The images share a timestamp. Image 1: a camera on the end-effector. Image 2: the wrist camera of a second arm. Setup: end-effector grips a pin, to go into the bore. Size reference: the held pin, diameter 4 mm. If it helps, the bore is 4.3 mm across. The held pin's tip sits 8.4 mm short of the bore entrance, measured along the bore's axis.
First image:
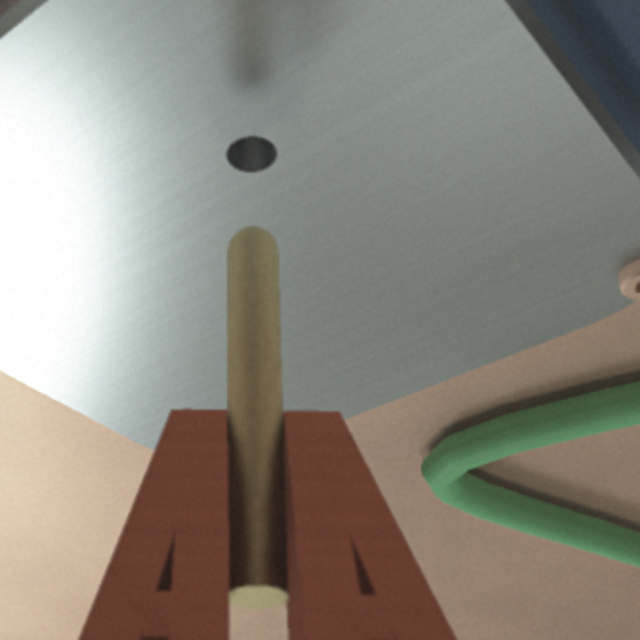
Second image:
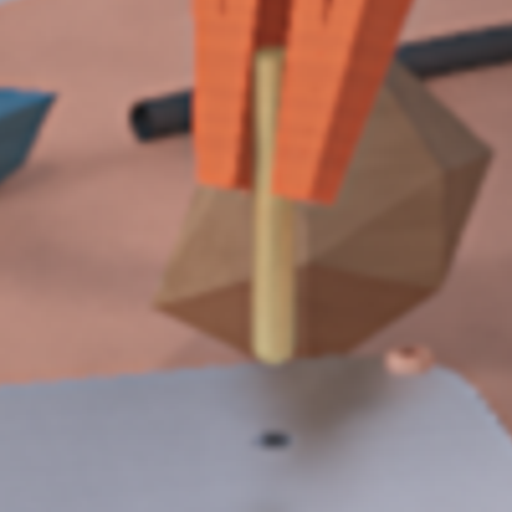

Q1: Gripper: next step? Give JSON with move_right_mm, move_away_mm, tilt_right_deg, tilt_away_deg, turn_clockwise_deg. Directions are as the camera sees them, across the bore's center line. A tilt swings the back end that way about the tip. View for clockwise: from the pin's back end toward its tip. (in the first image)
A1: {"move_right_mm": 0.0, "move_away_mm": 0.0, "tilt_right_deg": 0, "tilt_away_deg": 0, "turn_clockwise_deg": 0}
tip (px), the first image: [252, 232]
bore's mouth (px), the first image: [251, 154]
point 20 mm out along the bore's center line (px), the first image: [253, 354]
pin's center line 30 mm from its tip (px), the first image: [256, 590]
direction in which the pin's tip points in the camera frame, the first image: [0.02, -0.86, 0.51]
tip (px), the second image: [273, 361]
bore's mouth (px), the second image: [273, 440]
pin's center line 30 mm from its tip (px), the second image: [275, 59]
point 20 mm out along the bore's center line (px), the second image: [274, 249]
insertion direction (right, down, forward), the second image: [0.04, 0.87, 0.49]
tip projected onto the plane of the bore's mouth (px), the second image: [273, 440]
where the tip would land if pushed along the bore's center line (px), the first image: [251, 154]
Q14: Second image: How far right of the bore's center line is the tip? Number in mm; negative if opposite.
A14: 0
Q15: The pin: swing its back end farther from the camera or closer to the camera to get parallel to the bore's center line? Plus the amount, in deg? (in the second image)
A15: 0 degrees
